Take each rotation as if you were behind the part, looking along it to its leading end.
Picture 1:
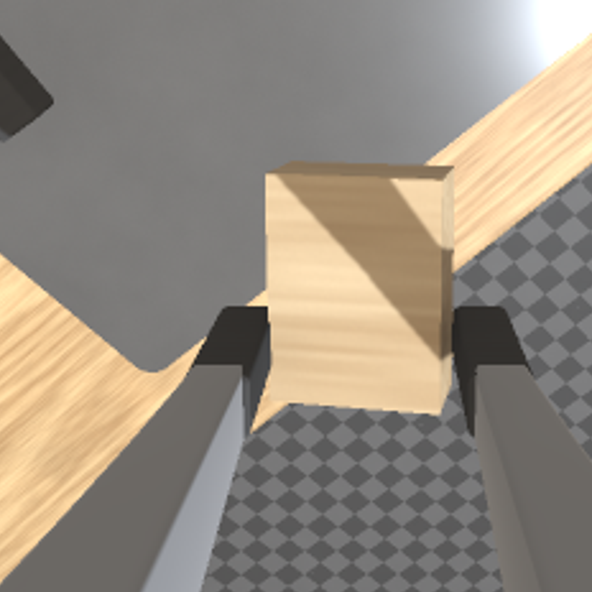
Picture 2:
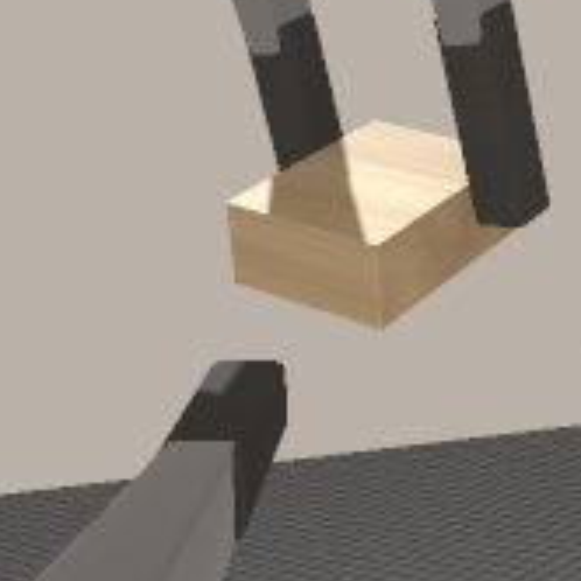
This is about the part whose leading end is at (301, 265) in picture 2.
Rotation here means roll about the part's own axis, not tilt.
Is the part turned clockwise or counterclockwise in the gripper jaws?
counterclockwise

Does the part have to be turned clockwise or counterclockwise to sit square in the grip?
clockwise
